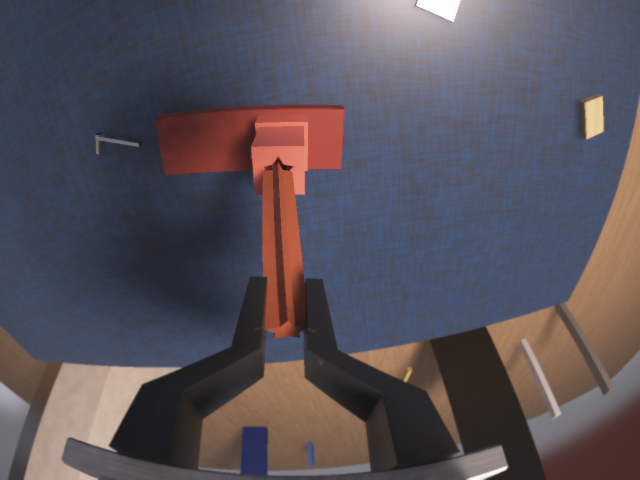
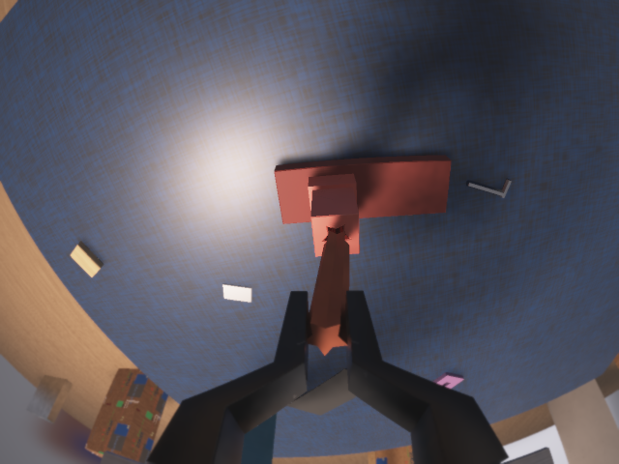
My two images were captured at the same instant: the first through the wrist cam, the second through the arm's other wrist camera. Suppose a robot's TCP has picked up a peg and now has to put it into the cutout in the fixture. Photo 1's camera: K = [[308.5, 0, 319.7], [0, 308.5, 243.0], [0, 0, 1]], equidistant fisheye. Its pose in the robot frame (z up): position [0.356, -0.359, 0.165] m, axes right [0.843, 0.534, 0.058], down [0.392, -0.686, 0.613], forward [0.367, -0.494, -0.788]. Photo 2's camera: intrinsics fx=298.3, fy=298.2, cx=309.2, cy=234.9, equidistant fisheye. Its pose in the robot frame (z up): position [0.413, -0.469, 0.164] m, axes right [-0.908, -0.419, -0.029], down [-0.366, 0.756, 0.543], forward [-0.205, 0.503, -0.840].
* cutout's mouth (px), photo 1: (278,171)
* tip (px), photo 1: (277,175)
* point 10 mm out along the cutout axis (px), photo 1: (276,182)
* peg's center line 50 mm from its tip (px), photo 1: (283,285)
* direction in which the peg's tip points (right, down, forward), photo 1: [-0.13, -0.76, 0.64]
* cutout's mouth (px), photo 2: (336,236)
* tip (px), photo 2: (336,241)
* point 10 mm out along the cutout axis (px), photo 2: (337,249)
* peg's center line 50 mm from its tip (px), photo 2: (329,307)
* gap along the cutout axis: 4 mm
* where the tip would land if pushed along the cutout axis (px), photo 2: (336,236)
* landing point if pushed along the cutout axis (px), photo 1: (278,171)
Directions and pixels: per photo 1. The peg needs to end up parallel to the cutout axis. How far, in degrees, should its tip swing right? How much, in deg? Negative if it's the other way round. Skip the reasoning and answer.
6
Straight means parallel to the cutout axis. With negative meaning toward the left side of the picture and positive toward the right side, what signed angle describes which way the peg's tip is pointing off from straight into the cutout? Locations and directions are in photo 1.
-6°
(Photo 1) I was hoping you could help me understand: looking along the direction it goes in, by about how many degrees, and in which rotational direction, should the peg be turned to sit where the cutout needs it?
4° counterclockwise
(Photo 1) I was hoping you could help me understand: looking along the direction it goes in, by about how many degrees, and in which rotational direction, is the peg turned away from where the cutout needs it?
4° clockwise
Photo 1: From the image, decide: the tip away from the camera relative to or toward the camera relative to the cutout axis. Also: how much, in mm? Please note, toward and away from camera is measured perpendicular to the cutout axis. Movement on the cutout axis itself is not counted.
0 mm
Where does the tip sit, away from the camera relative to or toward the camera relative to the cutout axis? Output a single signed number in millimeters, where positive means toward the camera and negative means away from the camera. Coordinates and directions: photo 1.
0
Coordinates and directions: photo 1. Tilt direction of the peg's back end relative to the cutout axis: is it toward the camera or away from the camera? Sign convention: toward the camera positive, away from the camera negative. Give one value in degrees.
-11
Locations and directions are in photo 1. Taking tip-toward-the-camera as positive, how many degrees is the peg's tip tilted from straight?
11 degrees
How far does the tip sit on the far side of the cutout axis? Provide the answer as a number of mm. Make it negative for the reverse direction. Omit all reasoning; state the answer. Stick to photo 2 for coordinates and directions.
0
